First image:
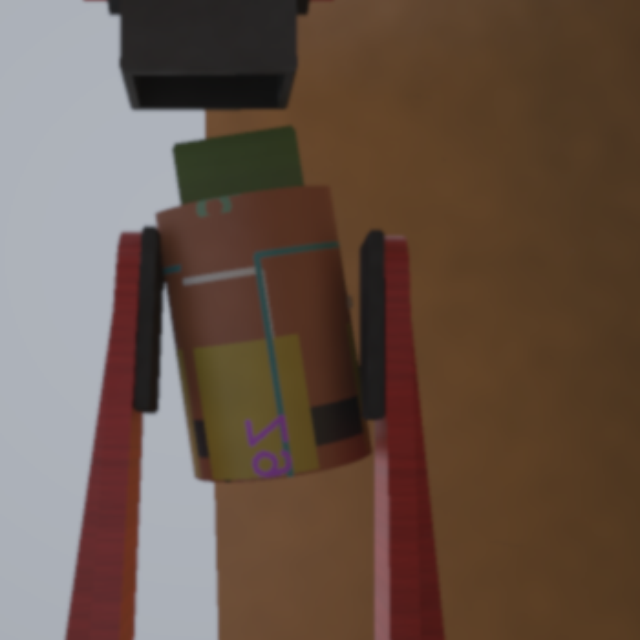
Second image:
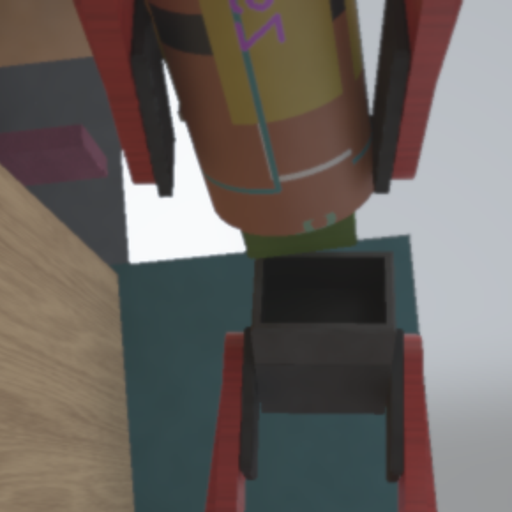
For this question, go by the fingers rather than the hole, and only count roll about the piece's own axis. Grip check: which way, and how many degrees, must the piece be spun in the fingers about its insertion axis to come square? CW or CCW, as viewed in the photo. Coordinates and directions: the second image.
CCW 2°
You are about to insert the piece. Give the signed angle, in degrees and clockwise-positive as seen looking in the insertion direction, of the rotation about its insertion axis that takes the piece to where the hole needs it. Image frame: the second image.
+2°
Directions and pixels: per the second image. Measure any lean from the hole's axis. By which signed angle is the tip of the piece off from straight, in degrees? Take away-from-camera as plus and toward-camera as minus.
-7°
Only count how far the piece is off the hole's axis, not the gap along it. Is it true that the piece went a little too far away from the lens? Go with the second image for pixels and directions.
Yes
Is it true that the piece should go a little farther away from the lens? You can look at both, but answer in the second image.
No
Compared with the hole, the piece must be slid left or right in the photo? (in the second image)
Right
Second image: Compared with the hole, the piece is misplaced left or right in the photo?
Left
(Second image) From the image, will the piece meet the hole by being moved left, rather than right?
No
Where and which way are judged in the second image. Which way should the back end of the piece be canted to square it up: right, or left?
It should be canted right.
